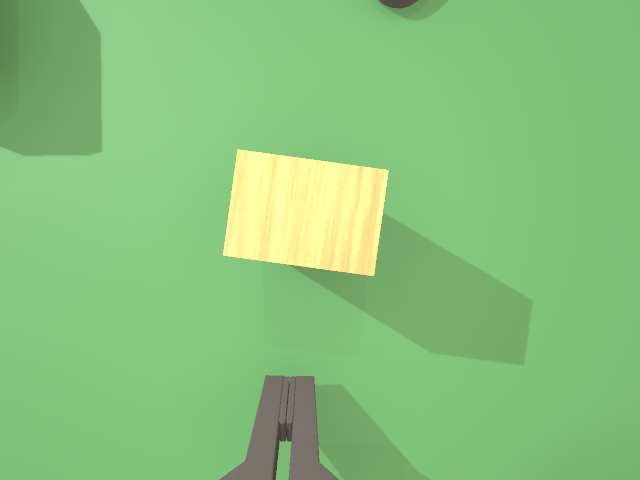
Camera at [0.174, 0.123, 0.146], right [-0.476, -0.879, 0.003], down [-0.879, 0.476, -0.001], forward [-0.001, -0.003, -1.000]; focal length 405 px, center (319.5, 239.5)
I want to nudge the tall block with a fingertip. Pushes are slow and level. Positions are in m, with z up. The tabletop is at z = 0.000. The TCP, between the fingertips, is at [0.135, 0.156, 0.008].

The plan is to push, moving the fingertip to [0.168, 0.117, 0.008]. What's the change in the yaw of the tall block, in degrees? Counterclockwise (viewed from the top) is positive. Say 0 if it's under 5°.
21

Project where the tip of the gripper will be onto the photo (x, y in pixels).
[343, 246]

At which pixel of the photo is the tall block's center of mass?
[309, 219]

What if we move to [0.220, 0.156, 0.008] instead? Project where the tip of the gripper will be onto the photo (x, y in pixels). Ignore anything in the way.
[171, 167]
